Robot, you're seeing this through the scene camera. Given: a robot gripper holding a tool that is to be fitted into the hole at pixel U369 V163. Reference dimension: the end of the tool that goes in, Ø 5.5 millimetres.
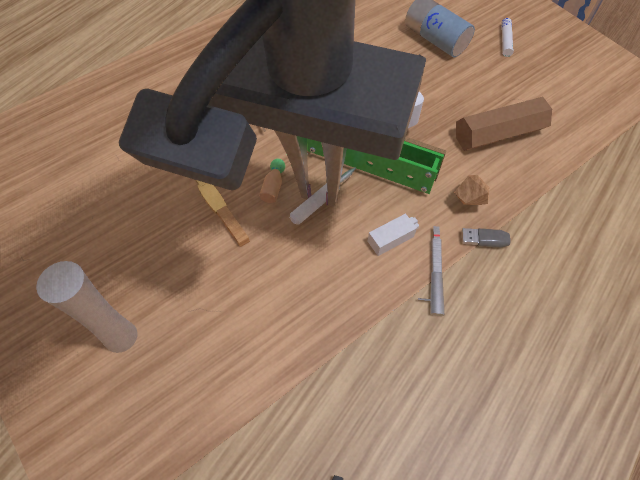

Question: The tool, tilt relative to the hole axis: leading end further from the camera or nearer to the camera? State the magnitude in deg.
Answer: 5.8° nearer
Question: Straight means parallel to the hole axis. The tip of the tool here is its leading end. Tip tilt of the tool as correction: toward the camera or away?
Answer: As correction, the tip should be tilted 5.8° away from the camera.
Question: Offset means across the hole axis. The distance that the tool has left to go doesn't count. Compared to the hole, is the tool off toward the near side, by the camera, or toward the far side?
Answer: Toward the far side, 10.5 mm.
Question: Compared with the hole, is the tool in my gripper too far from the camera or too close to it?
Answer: It's too far from the camera.
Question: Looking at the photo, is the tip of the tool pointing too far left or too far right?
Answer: It's pointing too far right.
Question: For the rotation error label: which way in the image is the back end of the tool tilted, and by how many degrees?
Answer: Left, 20.6°
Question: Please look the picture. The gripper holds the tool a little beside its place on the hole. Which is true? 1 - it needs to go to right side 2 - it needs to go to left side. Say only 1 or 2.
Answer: 1
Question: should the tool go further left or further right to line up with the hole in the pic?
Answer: further right
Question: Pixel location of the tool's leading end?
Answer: (355, 167)
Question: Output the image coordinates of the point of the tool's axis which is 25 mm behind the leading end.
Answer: (334, 185)
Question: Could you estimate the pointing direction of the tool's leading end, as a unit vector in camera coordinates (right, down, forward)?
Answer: [0.71, -0.62, 0.34]
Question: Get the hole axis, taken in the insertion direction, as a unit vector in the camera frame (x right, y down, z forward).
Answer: [0.40, -0.79, 0.46]
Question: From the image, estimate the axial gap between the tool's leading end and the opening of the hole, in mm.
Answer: 2.1
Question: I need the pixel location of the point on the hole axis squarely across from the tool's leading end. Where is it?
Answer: (368, 165)
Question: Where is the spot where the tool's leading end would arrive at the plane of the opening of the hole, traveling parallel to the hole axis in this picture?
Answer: (356, 165)
